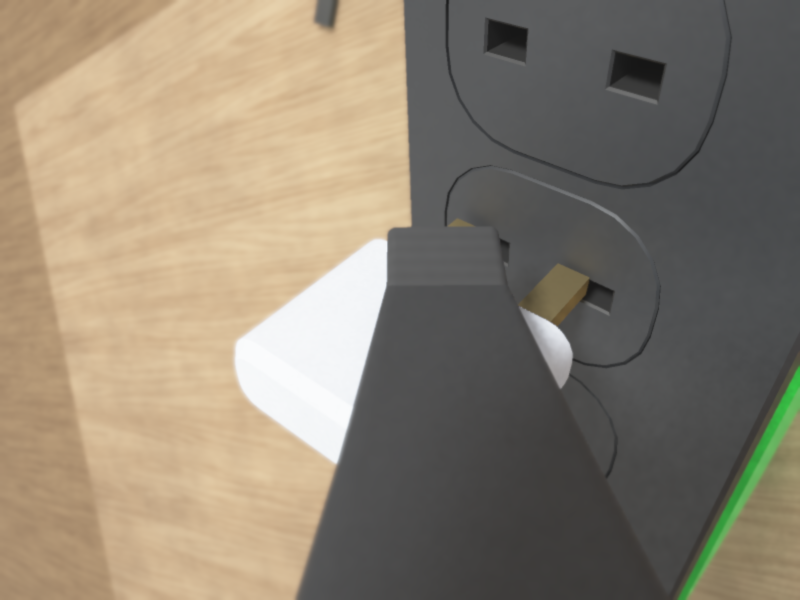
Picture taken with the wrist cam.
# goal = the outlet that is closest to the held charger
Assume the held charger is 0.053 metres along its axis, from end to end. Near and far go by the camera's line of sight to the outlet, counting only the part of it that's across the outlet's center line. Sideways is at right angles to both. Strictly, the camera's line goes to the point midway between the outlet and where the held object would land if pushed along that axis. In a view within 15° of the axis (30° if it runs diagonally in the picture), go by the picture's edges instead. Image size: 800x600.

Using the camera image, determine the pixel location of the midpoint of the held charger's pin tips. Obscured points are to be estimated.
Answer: (520, 253)
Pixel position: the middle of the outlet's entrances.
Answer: (539, 269)
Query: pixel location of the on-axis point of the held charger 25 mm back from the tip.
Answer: (442, 327)
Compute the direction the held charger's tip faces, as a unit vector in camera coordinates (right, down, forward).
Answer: [0.62, -0.53, 0.57]
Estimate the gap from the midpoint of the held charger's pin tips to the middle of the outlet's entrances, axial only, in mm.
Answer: 1
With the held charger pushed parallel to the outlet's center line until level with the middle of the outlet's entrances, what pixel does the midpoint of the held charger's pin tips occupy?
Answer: (523, 250)
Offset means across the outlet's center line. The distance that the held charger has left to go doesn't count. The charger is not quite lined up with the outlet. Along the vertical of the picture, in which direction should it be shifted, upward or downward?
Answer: Downward
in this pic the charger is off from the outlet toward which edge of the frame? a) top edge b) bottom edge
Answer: a
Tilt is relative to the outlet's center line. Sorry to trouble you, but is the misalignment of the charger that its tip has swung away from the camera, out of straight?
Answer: Yes
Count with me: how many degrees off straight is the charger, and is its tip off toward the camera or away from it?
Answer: 2 degrees, away from the camera.
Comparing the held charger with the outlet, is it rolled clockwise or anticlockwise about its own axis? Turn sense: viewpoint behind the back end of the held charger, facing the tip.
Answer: Clockwise
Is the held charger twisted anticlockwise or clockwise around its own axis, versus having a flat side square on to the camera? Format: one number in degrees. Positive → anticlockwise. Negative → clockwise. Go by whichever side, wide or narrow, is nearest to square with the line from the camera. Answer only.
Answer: 29
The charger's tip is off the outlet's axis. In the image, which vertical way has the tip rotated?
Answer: Up
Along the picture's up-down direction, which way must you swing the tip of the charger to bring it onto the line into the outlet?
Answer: Downward
